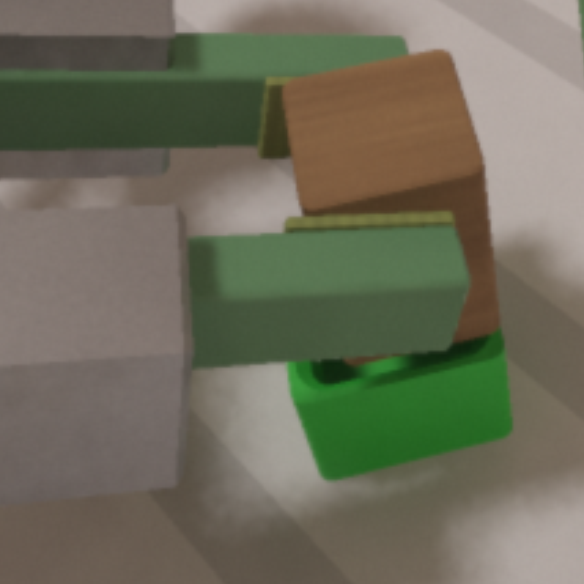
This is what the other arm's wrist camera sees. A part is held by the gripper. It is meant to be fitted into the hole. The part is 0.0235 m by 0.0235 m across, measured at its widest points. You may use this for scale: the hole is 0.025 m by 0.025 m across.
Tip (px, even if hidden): (410, 286)
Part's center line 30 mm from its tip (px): (385, 156)
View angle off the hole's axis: 35 deg
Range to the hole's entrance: 17.7 cm
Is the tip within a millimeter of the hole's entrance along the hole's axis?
Yes
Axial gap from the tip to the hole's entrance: 0 mm
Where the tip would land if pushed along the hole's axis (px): (410, 286)
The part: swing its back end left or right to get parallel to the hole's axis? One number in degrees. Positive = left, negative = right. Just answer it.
0
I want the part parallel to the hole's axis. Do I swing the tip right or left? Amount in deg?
0 deg
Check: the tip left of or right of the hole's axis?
Right
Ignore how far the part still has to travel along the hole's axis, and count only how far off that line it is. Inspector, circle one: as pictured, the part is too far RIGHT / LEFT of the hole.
Right
